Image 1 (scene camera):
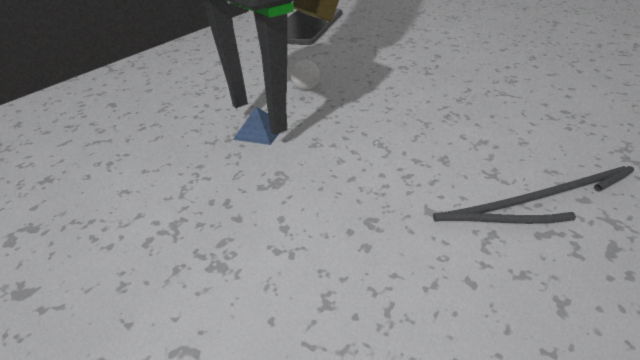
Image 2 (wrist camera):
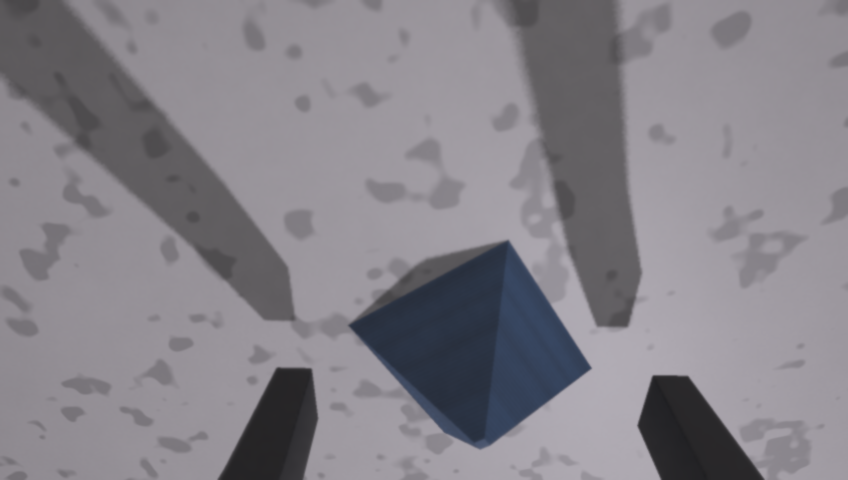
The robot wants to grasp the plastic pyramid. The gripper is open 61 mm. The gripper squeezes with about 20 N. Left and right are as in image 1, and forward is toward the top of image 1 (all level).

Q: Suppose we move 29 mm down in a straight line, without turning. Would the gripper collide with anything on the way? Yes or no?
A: Yes
